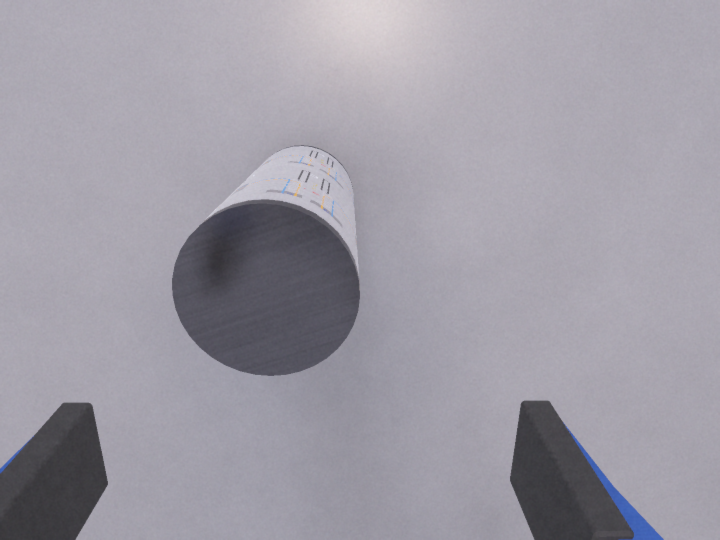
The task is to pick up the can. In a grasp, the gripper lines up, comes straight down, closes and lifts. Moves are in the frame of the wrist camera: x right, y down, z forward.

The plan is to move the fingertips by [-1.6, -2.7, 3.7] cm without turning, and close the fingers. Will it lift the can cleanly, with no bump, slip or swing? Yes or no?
No

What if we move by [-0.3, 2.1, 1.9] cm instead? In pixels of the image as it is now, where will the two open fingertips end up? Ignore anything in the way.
[129, 506] and [477, 503]

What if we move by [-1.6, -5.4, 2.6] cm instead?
[88, 188] and [418, 191]
